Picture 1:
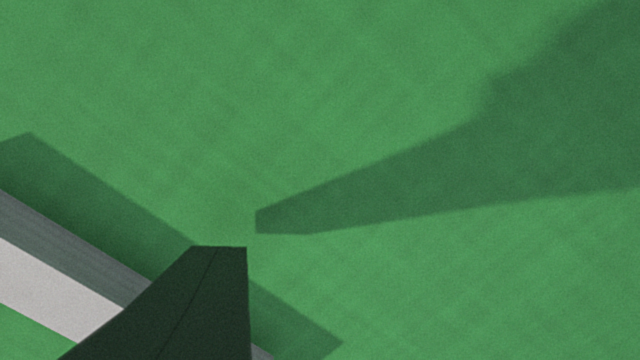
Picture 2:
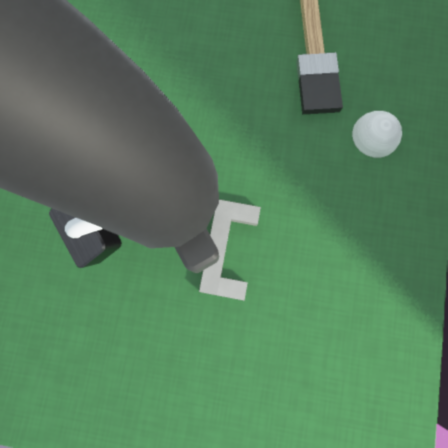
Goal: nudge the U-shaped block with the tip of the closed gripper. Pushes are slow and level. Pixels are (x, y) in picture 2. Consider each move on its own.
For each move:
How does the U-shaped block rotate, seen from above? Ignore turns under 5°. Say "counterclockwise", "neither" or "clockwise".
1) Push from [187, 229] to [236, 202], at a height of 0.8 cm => clockwise
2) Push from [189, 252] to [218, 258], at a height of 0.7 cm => counterclockwise
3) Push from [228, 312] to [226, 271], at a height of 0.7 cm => neither
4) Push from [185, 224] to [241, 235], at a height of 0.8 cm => clockwise
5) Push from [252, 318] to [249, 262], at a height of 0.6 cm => neither
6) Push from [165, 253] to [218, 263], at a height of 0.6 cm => counterclockwise
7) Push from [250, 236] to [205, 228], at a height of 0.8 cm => counterclockwise
